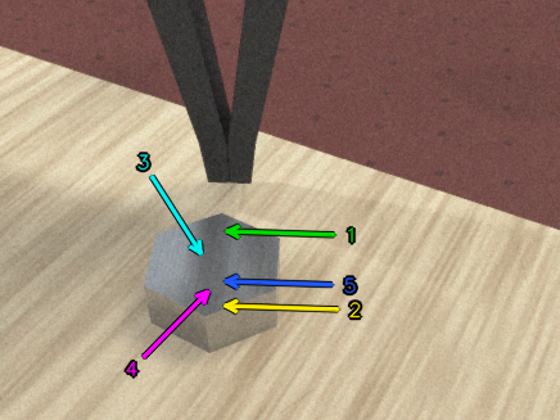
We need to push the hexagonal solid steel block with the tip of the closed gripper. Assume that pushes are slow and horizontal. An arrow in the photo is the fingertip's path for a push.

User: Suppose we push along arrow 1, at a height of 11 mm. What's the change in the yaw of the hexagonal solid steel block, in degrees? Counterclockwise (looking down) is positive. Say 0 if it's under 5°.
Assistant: 22
